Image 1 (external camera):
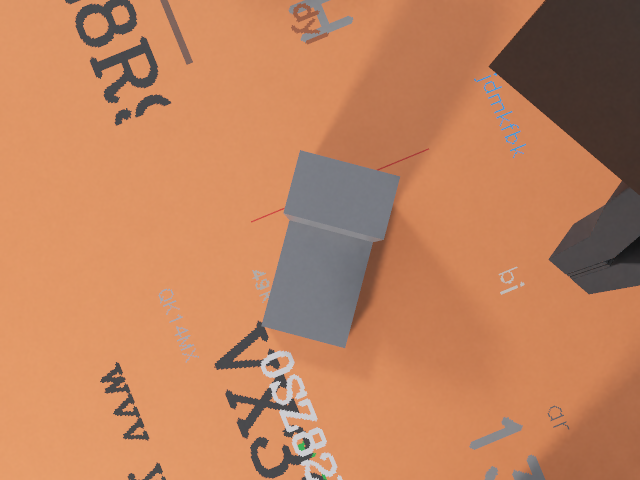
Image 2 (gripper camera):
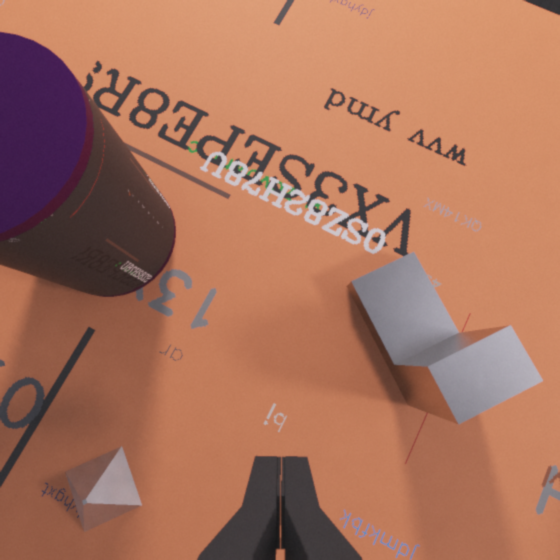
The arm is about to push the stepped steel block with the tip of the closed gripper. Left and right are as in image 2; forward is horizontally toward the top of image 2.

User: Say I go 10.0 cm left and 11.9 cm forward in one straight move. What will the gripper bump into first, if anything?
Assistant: The can
